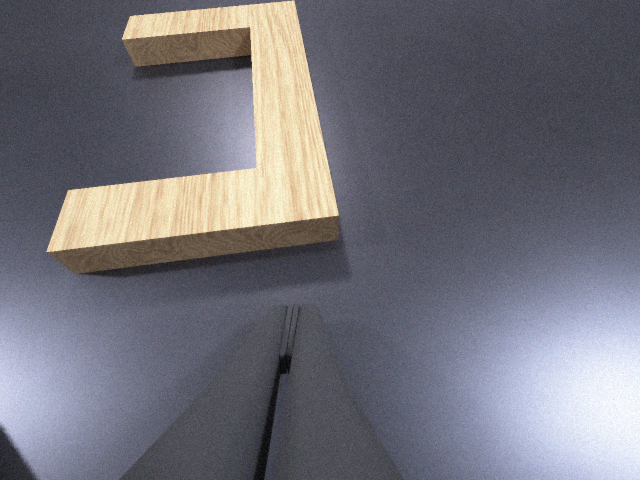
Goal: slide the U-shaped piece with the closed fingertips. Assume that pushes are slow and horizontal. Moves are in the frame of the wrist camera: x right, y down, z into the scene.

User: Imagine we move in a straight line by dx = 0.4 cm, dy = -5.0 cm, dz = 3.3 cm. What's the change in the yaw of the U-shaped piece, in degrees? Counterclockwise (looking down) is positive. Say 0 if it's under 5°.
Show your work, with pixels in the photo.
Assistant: The push goes from [294, 311] to [311, 168].
In the photo, it goes mostly up.
The center of mass is at [237, 100]. Projected to the push's height, it's at [236, 96].
The push's line passes right of the center of mass.
Pushing up, right of the center of mass, turns it counterclockwise.
Answer: 7

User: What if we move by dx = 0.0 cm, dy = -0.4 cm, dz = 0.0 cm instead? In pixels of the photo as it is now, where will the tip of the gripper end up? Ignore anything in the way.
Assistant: [294, 296]
